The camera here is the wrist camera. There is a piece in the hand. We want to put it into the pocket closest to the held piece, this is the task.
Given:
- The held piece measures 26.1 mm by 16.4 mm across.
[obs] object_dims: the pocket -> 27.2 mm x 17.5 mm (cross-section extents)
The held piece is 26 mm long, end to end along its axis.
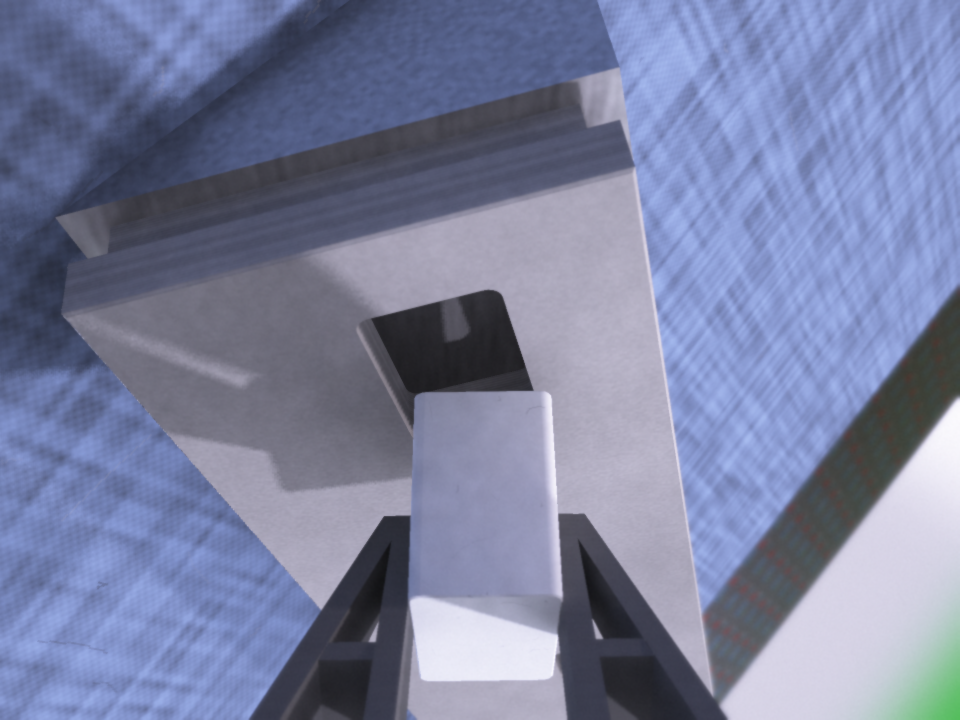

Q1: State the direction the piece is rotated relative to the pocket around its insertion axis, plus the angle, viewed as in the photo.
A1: clockwise, 12°
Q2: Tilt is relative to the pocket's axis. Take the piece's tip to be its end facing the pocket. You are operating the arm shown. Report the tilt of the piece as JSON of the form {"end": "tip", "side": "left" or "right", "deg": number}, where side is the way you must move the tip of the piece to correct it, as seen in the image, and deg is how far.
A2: {"end": "tip", "side": "left", "deg": 7}
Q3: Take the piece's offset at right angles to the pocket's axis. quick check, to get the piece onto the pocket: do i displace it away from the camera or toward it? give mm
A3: toward the camera, 10.1 mm
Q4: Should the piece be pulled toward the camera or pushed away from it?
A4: pulled
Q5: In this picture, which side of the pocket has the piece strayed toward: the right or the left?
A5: It has strayed toward the right.
